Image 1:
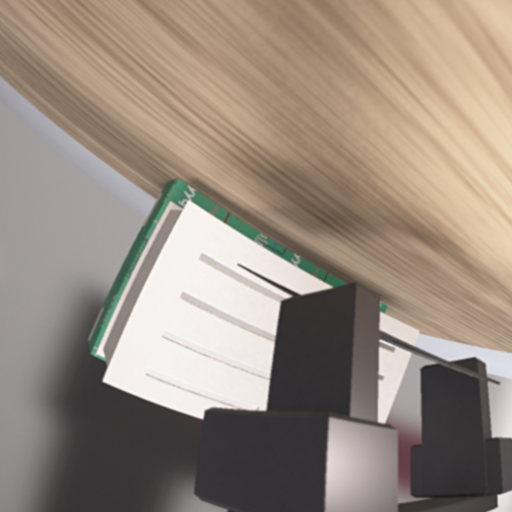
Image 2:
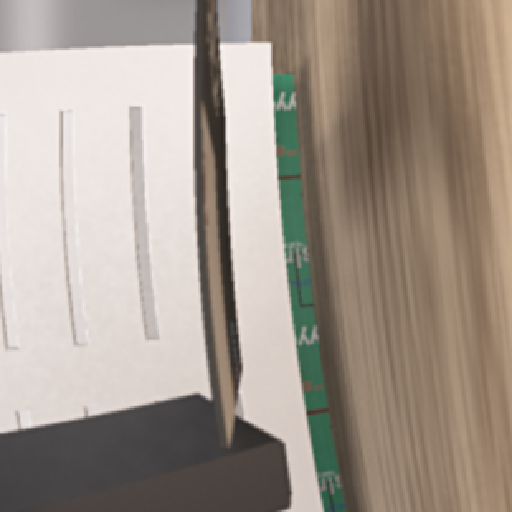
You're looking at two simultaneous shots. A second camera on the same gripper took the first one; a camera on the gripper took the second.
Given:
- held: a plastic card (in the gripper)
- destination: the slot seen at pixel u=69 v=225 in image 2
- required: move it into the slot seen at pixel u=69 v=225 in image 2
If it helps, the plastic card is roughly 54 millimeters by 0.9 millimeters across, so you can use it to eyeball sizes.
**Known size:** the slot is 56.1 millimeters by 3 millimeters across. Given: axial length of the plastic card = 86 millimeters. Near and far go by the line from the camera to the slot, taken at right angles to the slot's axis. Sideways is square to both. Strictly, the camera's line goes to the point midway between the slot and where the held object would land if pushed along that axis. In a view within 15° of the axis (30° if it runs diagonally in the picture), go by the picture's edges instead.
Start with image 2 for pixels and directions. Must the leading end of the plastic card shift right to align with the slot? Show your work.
Tip at (229, 241), slot at (69, 225)
Gap along the axis ≈ 21.1 mm
Pushed straight in, it lands at (225, 245)
Its miss has a component of 156.9 px right
Scale that way ≈ 3.99 px/mm
Offset = 156.9 / 3.99 = 39.3 mm
So: No

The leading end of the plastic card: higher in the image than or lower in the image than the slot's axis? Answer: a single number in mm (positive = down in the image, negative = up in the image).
2.1

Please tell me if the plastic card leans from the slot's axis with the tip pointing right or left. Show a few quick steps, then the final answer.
Tip at (229, 241)
50 mm back along its center line: (217, 204)
If it were straight, that would be at (245, 225)
The difference has a component of 29.6 px left
At about 6.96 px/mm, that's 29.6 / 6.96 = 4.3 mm
Its back end leans asin(4.3 / 50) = 5° that way, so its tip points right
So: Right

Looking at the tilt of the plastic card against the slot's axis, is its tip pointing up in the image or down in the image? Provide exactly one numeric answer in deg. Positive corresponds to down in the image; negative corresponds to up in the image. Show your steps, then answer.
Tip at (229, 241)
50 mm back along its center line: (217, 204)
If it were straight, that would be at (245, 225)
The difference has a component of 19.9 px up in the image
At about 7.13 px/mm, that's 19.9 / 7.13 = 2.8 mm
Its back end leans asin(2.8 / 50) = 3° that way, so its tip points down in the image
So: 3

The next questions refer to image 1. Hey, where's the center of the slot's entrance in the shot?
(220, 358)

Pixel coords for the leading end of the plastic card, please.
(292, 295)

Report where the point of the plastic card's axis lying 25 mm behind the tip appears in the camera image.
(321, 309)

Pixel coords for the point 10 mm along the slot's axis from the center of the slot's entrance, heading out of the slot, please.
(229, 365)

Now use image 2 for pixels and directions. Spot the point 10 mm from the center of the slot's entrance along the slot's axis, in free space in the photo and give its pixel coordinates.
(61, 222)

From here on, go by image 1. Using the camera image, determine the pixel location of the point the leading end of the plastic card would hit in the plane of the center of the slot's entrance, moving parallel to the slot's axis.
(268, 287)
